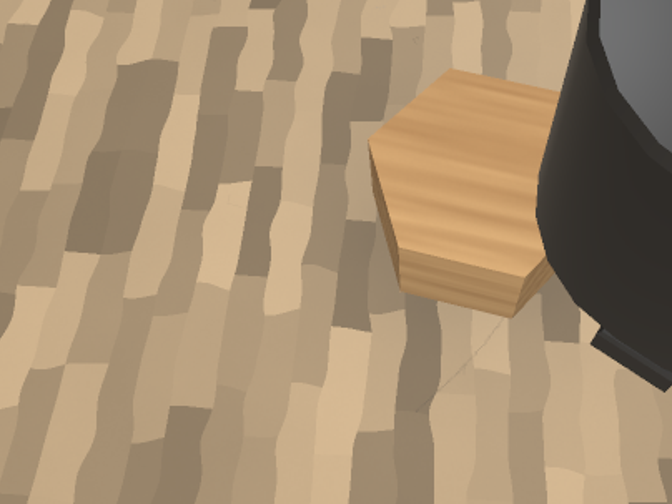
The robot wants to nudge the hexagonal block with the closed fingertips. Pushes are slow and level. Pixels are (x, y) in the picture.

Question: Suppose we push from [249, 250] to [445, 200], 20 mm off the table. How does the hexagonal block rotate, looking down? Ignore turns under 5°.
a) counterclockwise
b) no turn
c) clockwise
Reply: b

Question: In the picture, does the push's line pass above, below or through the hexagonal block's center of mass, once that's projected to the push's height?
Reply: Through it
